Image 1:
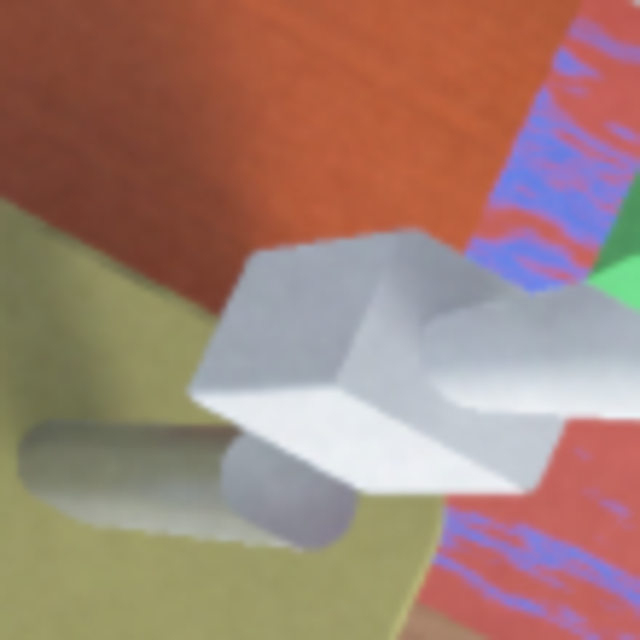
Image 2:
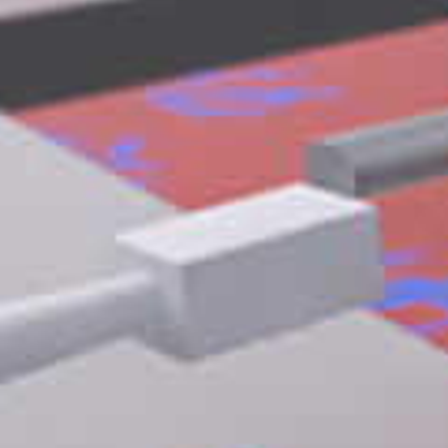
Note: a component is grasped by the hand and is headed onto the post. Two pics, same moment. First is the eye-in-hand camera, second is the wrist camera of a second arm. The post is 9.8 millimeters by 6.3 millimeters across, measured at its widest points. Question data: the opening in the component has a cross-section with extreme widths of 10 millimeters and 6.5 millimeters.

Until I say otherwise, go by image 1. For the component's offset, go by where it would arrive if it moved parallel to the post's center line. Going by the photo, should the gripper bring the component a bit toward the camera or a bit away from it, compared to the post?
A bit toward the camera, 1 mm.
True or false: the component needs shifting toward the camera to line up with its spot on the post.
True
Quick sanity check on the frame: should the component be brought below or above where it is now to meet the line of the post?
Below
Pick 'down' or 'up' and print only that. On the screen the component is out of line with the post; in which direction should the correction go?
down
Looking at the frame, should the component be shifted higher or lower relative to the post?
Lower
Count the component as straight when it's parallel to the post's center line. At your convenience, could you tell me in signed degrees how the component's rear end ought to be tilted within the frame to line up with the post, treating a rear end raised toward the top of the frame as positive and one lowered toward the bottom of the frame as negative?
-2°
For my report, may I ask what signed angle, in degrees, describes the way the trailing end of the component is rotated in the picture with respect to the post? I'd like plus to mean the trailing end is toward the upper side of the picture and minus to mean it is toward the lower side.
+2°
